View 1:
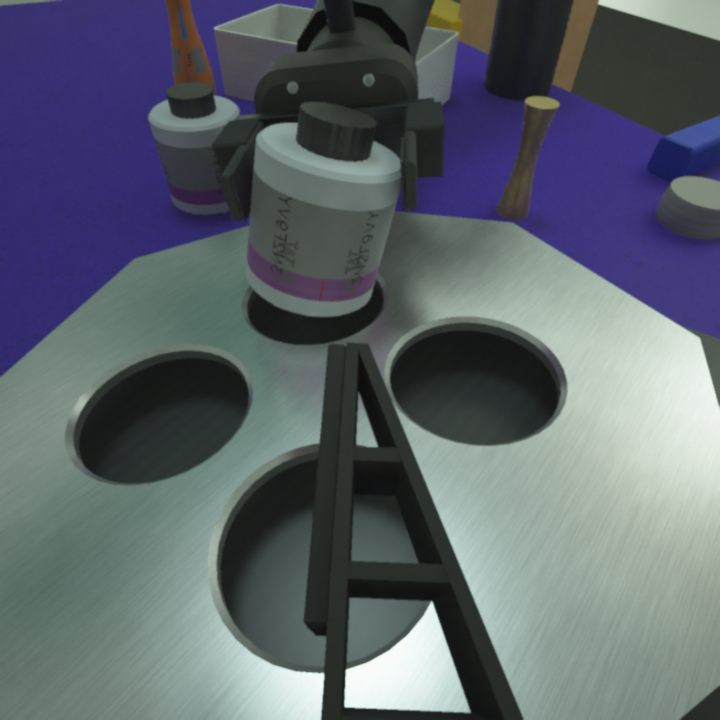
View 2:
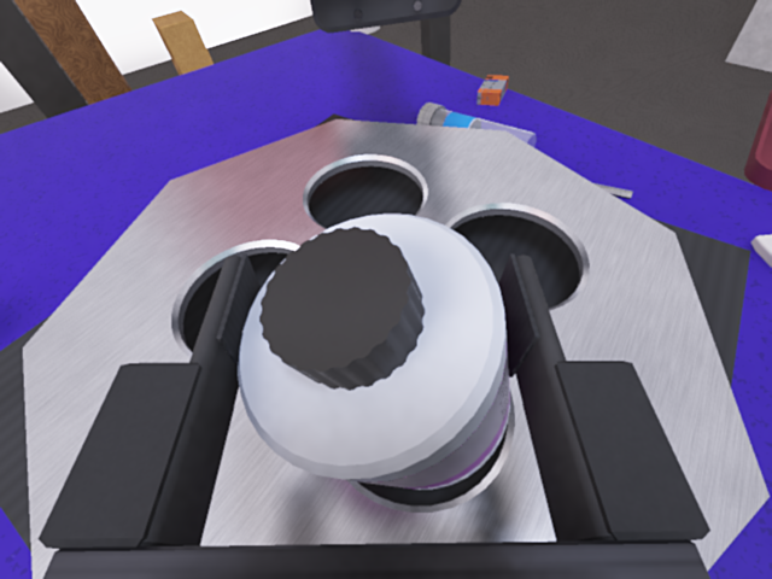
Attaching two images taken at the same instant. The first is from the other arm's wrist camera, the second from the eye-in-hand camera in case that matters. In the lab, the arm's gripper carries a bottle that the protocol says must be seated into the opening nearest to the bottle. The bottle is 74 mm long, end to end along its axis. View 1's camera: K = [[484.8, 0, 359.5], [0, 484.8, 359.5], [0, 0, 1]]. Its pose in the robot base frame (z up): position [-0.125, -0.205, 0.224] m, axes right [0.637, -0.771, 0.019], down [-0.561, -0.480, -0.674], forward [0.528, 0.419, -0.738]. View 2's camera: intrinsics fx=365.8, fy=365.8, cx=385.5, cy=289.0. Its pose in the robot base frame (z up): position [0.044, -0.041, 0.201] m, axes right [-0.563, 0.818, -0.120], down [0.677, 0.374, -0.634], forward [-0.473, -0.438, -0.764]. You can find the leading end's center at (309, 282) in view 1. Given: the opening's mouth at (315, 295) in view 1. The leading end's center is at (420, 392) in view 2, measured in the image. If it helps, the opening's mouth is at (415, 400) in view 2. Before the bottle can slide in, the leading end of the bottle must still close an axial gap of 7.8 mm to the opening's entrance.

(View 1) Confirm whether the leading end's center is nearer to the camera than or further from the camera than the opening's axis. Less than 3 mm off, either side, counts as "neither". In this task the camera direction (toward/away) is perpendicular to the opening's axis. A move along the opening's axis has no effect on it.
neither

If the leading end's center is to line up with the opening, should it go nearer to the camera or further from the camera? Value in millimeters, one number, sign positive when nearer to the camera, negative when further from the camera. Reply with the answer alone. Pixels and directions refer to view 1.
0.5

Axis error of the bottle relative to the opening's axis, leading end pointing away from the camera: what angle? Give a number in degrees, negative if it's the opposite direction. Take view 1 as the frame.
-2

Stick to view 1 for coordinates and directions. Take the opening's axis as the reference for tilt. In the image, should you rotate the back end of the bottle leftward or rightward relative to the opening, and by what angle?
Leftward, 16°

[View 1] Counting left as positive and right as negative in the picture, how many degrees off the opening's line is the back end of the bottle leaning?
-16°
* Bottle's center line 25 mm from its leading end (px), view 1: (318, 233)
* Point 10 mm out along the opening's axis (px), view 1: (312, 278)
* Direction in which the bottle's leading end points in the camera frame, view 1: [-0.21, 0.75, 0.62]
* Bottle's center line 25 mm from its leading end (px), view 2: (402, 371)
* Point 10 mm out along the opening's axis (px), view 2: (416, 390)
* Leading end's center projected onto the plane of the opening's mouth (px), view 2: (420, 400)
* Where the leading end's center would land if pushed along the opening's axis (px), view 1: (311, 295)

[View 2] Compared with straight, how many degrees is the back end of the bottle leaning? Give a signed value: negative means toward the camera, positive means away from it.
-8°

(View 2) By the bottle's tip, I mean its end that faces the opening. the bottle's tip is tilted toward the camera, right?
no

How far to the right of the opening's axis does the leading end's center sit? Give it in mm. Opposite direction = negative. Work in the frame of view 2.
1.7
